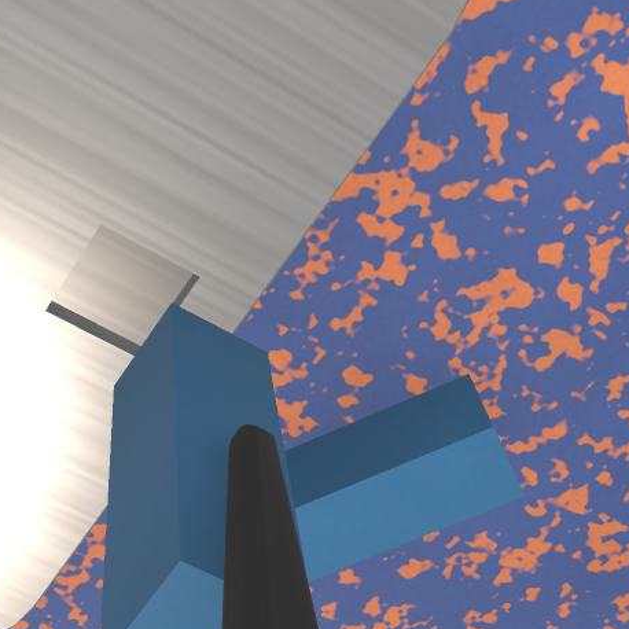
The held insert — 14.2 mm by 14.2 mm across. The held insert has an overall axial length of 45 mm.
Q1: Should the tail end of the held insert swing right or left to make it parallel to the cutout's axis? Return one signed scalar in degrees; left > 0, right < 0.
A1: 1
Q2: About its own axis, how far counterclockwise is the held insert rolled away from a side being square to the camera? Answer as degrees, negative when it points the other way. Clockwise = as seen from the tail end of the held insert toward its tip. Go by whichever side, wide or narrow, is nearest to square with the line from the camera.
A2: -34
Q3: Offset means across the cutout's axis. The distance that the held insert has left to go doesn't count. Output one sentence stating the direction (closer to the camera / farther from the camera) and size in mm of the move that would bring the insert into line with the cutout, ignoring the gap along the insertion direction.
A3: Move it 5 mm closer to the camera.
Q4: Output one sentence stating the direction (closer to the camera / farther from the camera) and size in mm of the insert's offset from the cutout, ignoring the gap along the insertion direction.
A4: The insert is 5 mm farther from the camera.
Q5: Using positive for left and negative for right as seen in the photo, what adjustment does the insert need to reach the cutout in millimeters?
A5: +9 mm
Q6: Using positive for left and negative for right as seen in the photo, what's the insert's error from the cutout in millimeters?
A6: -9 mm
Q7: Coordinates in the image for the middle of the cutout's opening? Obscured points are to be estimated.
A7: (122, 293)
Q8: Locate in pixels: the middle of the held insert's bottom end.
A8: (190, 369)
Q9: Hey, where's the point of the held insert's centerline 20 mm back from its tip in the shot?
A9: (196, 467)
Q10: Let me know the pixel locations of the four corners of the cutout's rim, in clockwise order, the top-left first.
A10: (101, 223), (199, 276), (142, 360), (45, 310)
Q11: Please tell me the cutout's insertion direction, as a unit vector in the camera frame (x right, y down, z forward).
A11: [-0.03, -0.43, 0.90]
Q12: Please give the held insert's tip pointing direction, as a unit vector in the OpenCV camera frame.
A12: [-0.04, -0.43, 0.90]
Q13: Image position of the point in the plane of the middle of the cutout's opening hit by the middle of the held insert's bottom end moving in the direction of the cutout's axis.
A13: (188, 327)
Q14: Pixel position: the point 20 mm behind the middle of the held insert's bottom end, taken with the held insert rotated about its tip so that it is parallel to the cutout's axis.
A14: (194, 467)
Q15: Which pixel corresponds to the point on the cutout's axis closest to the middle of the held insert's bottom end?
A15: (119, 334)
